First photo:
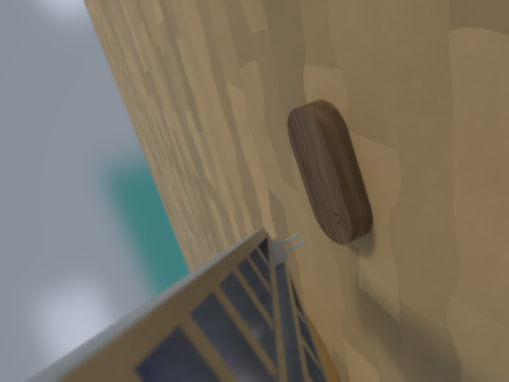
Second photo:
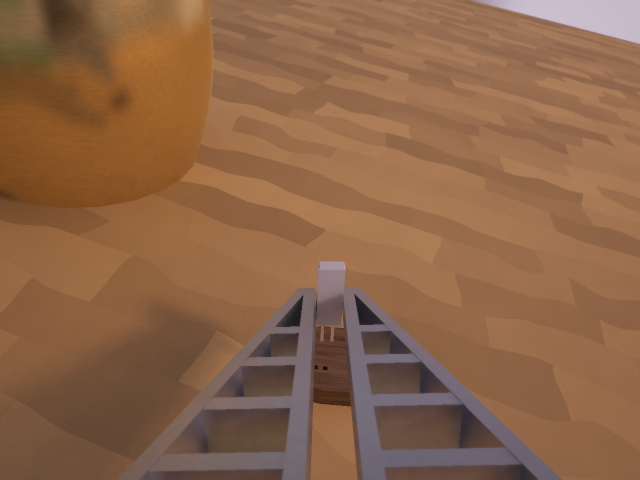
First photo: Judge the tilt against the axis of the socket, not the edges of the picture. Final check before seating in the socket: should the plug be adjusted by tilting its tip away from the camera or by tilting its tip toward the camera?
It should be adjusted by tilting its tip 16° away from the camera.
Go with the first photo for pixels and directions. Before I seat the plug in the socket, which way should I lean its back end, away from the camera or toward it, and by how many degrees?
Toward the camera, by 16 degrees.
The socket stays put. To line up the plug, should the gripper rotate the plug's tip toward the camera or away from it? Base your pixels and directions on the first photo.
Rotate the tip 16° away from the camera.
